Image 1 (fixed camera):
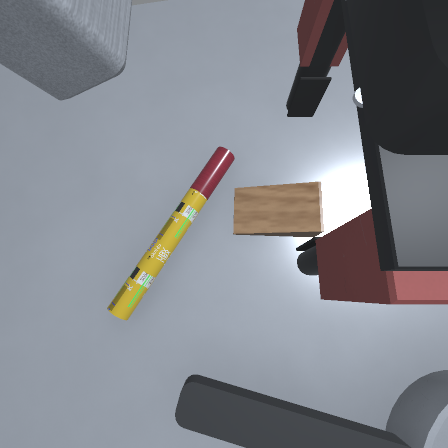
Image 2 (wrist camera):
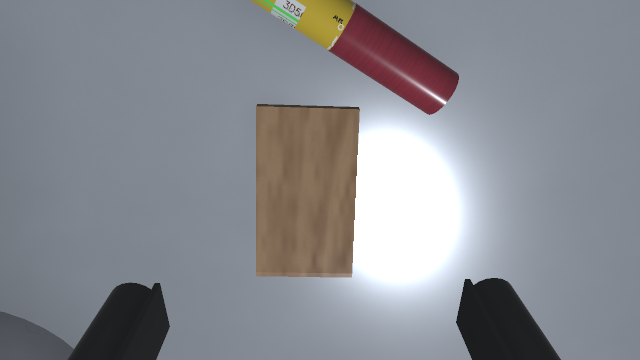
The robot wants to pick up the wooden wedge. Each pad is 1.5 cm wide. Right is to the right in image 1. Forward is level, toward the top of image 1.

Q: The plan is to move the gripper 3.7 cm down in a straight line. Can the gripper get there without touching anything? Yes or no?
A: Yes
